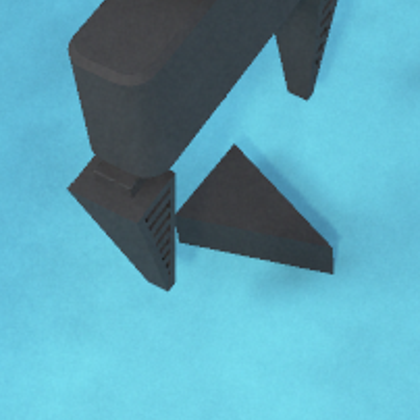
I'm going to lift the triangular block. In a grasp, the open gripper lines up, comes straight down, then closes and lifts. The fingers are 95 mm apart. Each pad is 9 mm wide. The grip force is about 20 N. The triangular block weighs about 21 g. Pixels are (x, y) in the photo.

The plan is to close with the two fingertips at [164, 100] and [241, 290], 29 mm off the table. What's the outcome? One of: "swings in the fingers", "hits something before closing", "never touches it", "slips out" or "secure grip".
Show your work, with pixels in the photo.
Way in: clear.
Between the pads: nothing. They close 9 mm short of it.
Answer: never touches it
